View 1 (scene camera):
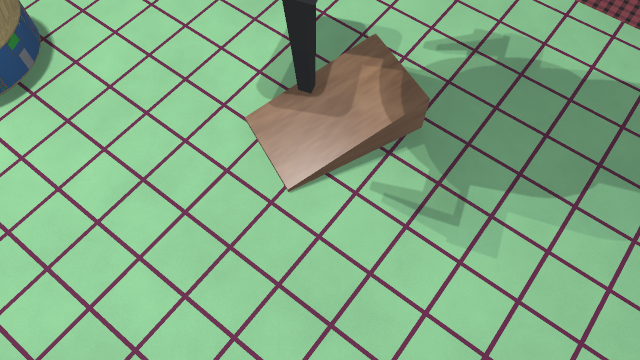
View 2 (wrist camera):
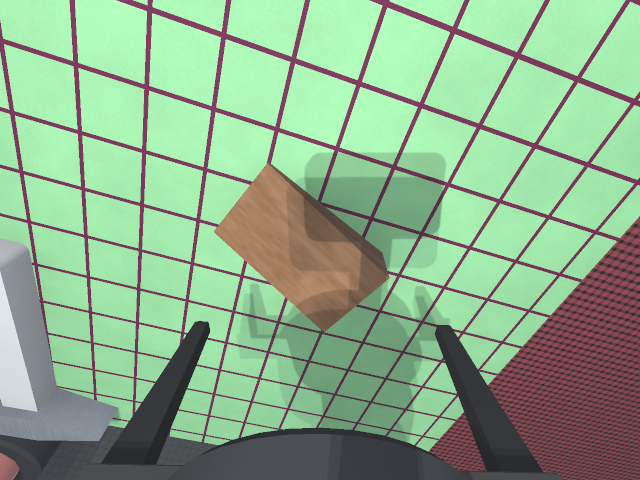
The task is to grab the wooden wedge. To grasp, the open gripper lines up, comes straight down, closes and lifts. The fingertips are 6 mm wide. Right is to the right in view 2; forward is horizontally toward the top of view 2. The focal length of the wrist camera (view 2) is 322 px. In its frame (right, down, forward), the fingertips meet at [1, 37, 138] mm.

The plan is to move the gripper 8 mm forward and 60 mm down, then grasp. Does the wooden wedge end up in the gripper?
No

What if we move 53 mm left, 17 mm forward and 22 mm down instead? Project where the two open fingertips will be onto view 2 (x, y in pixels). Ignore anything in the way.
[104, 263] and [313, 266]

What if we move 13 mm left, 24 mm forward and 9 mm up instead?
[156, 296] and [420, 300]

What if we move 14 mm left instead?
[176, 325] and [402, 328]

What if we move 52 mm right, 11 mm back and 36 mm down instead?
[329, 293] and [510, 295]
